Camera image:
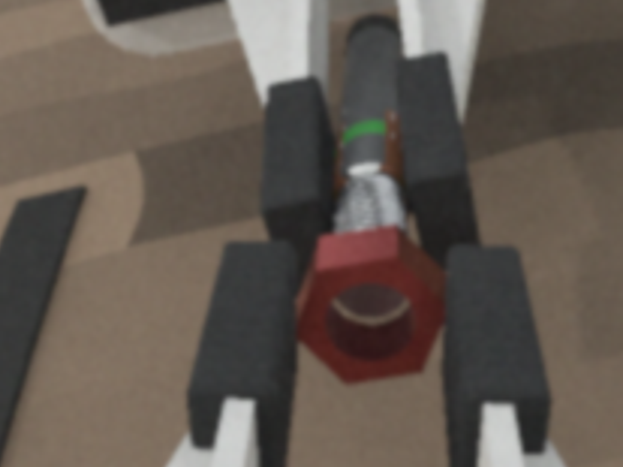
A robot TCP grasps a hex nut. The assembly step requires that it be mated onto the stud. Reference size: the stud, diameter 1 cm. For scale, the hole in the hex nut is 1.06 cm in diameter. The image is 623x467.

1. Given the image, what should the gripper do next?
It's lined up and straight, so push it straight on.
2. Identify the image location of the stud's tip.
[370, 286]
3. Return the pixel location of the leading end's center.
[371, 286]
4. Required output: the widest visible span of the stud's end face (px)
78 px
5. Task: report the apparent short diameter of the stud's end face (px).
68 px
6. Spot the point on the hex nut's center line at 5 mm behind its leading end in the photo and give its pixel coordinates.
[370, 307]
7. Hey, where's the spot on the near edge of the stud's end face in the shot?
[371, 251]
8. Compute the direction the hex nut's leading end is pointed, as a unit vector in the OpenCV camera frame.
[0.00, -0.47, 0.88]
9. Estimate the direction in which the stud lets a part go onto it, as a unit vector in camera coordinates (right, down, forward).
[-0.01, -0.47, 0.88]
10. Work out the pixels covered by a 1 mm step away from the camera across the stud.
7.1
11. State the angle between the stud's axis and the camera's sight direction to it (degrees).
29.8°
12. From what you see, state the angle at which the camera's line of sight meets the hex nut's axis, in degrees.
29.7°
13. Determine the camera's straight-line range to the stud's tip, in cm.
13.8 cm
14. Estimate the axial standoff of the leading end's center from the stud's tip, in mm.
0 mm
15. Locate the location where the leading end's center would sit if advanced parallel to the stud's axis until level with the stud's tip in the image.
[371, 285]
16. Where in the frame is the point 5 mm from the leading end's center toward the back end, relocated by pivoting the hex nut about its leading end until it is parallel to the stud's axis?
[371, 307]
